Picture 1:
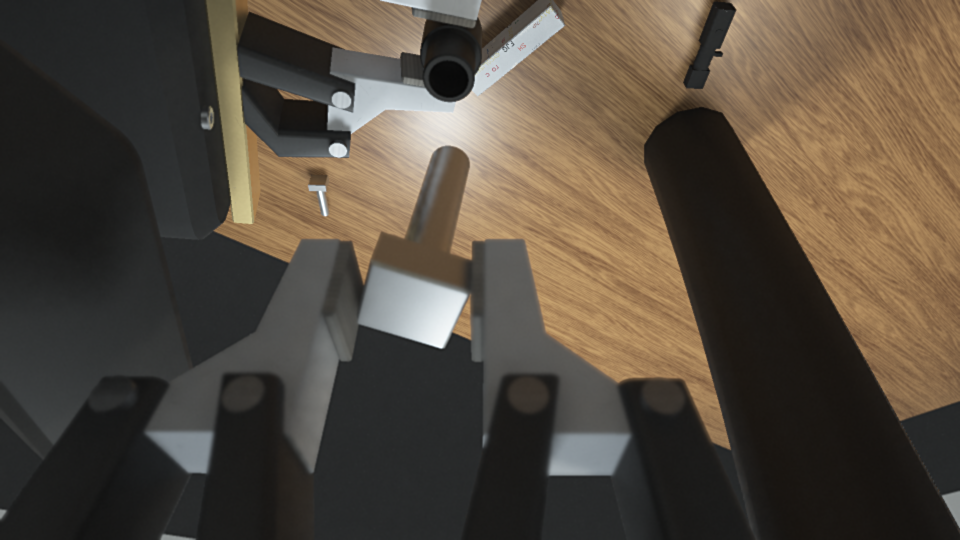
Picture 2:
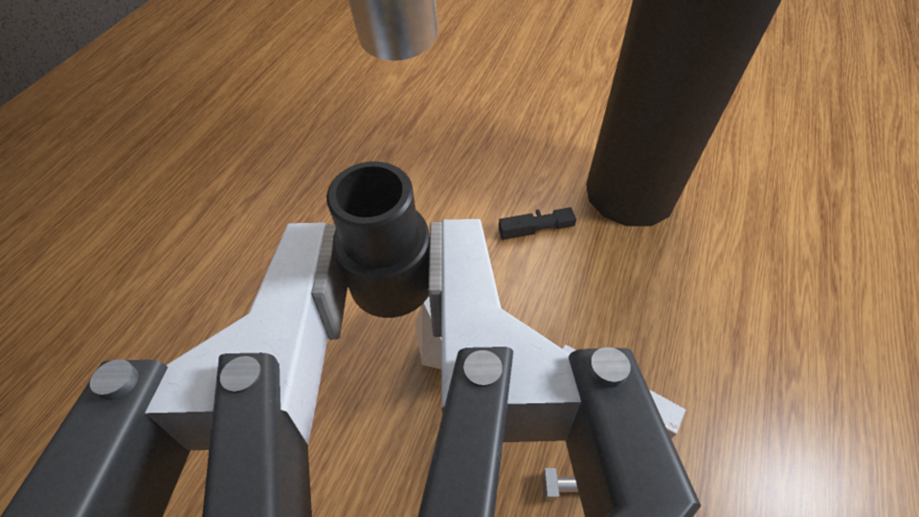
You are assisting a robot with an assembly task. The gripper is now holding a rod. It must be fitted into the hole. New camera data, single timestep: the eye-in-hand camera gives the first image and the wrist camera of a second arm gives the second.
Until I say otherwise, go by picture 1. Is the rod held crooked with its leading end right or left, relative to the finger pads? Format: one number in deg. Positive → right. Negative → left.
6.0
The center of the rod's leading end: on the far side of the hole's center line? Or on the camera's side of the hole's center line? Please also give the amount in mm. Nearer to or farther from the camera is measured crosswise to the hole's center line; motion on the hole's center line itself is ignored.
6.6 mm to the far side
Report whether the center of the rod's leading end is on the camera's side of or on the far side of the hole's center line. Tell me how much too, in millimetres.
6.6 mm to the far side
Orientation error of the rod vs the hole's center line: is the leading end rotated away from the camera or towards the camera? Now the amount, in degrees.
2.7 deg away
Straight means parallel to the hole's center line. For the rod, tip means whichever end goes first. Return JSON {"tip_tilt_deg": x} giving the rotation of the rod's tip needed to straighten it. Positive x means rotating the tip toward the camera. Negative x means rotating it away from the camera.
{"tip_tilt_deg": 2.7}
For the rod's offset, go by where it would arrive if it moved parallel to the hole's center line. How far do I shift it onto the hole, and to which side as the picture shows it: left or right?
1.9 mm to the left
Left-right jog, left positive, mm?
1.9 mm
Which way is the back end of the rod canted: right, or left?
It's canted left.
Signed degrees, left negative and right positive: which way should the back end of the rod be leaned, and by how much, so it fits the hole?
+6.4°
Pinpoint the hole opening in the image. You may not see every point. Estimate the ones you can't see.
(448, 79)
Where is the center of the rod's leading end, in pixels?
(450, 163)
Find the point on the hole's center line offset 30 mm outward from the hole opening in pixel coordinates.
(440, 161)
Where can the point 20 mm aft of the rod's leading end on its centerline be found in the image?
(433, 225)
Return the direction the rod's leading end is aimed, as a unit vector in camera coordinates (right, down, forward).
[0.11, -0.70, 0.71]
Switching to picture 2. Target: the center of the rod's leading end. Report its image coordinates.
(398, 31)
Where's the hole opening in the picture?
(369, 191)
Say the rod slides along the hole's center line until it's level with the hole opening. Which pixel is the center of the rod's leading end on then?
(416, 174)
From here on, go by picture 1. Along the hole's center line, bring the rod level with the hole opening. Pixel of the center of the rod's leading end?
(454, 107)
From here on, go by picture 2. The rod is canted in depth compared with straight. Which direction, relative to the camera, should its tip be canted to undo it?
Toward the camera
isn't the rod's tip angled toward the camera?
no
